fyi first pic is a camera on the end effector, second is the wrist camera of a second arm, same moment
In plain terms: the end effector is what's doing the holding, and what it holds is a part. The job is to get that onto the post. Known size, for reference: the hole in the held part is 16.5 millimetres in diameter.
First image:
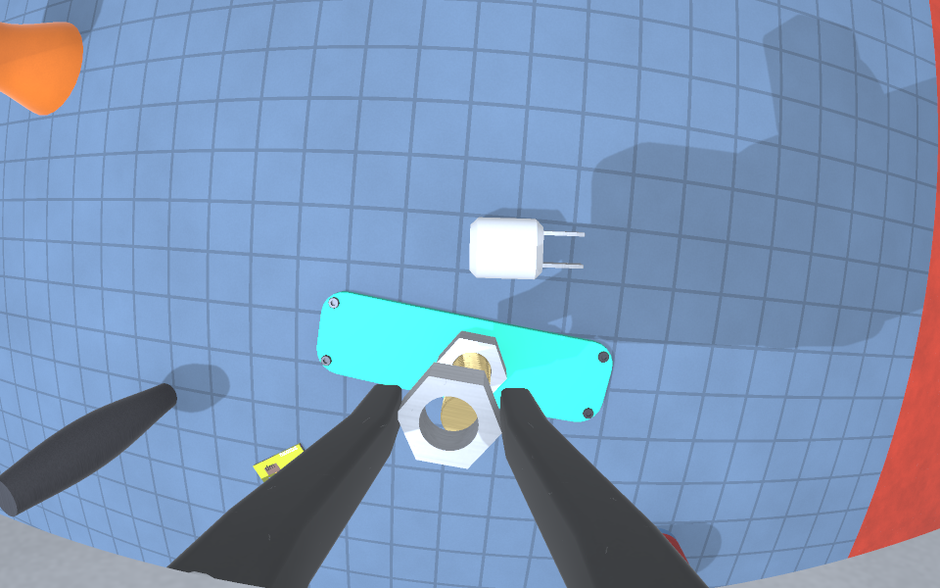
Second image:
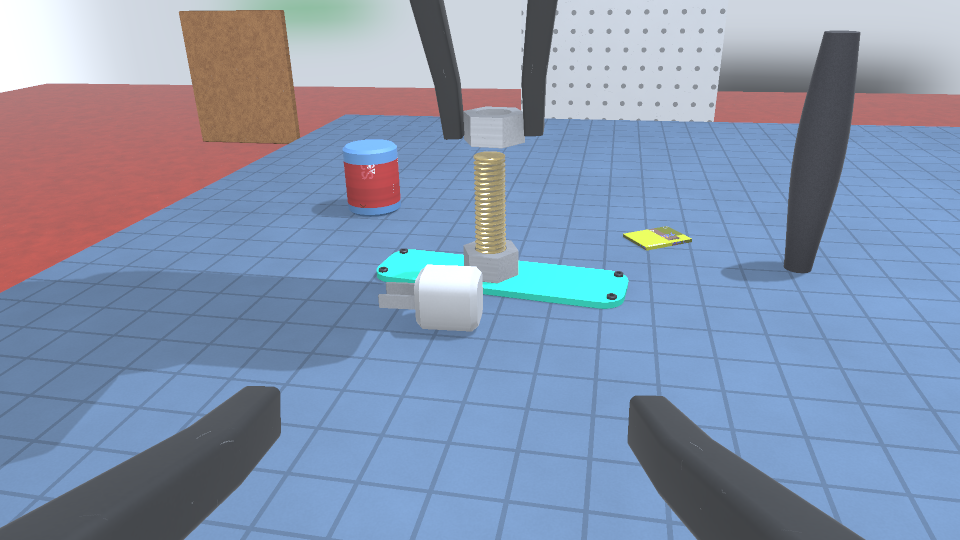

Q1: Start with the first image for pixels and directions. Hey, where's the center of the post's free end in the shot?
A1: [464, 417]
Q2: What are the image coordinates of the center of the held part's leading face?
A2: [452, 406]
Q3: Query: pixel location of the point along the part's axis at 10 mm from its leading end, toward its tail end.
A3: [449, 419]
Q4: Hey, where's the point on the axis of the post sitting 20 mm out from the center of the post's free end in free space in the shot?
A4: [460, 445]
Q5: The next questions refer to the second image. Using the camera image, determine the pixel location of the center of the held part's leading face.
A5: [494, 141]
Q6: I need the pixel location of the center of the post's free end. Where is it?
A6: [489, 155]
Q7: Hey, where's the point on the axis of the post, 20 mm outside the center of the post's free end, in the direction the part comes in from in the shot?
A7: [488, 113]
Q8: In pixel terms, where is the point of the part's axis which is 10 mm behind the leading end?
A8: [493, 119]
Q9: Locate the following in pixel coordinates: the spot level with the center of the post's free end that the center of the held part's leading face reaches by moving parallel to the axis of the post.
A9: [494, 158]
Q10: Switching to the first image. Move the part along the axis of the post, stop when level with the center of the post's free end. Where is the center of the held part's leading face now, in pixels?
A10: [454, 396]
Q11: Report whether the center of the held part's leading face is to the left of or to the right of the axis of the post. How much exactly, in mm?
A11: Left, 4 mm
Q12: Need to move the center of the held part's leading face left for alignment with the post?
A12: No
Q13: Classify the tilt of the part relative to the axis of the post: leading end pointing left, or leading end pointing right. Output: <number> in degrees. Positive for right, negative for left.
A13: 0
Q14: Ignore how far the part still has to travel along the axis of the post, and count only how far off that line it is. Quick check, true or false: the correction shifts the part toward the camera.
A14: False
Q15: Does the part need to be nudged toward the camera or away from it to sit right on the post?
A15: Away from it
